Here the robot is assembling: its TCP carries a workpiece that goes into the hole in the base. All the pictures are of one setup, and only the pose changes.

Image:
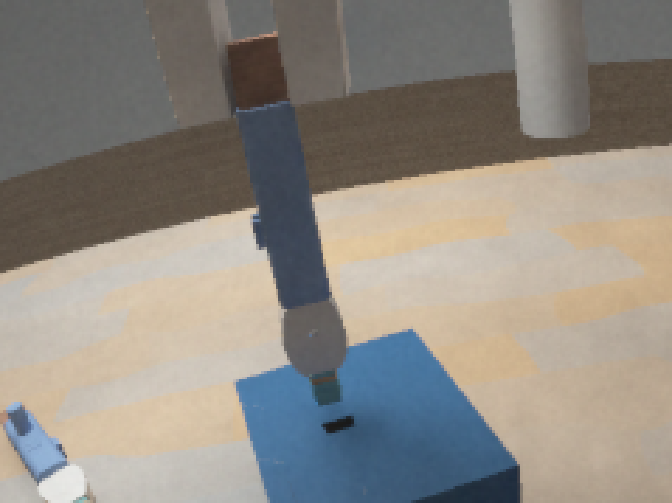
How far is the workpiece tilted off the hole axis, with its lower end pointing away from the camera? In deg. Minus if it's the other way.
0
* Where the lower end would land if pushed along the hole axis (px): (332, 412)

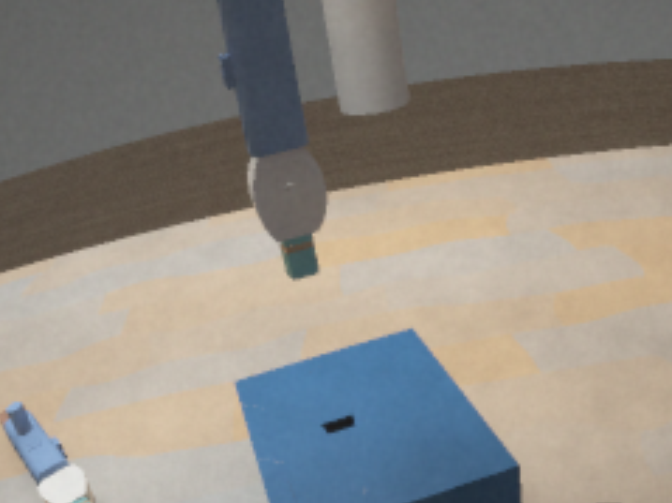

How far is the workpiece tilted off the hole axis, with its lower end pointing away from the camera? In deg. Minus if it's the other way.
0
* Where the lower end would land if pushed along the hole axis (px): (339, 424)

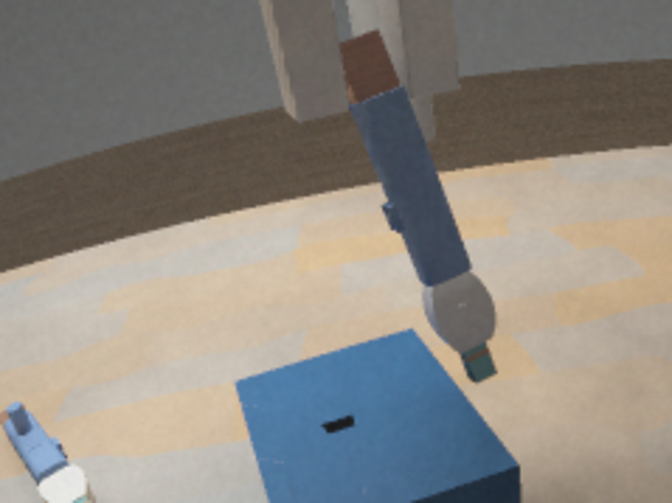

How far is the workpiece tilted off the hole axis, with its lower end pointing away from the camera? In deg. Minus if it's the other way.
-7
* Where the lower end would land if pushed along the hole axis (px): (485, 381)

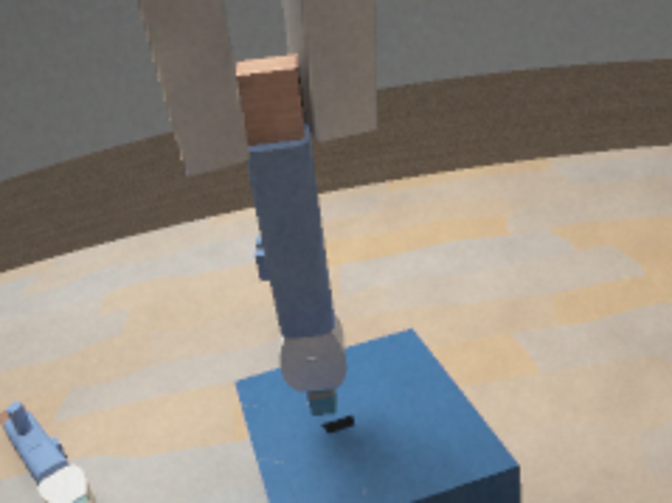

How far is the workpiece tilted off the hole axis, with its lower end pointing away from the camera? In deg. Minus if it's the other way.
15
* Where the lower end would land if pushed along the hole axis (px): (326, 421)

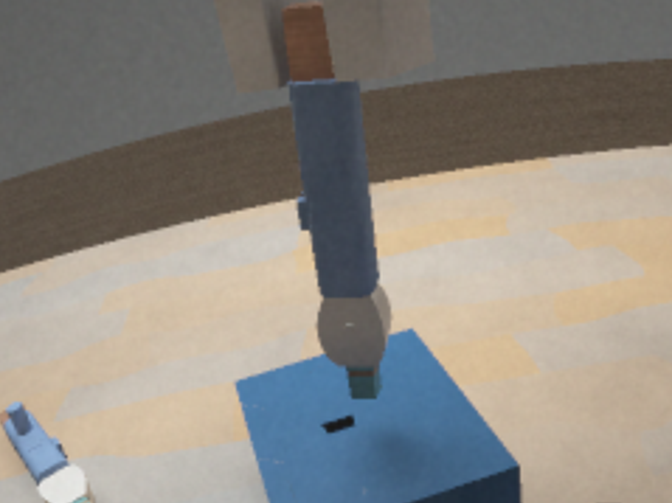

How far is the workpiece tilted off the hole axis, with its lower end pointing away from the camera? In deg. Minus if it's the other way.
4
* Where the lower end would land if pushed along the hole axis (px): (372, 427)
